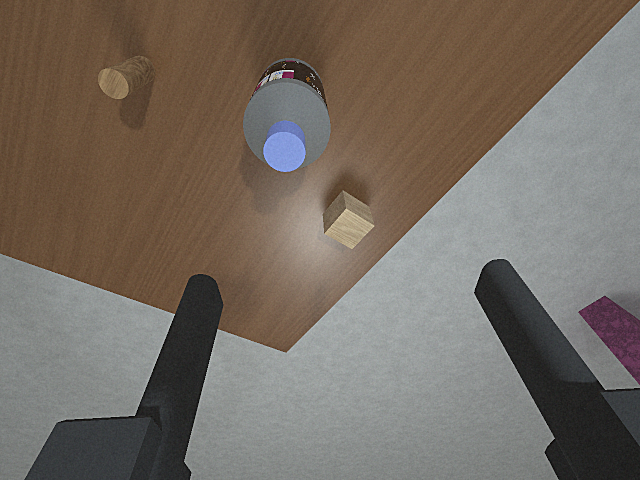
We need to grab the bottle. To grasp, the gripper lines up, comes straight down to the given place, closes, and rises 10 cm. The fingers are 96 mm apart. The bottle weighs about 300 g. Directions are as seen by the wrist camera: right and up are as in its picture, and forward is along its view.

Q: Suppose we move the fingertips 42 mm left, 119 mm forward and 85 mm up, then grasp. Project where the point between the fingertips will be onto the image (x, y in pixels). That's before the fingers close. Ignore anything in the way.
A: (278, 146)

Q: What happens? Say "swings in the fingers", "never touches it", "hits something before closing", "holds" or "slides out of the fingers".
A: holds
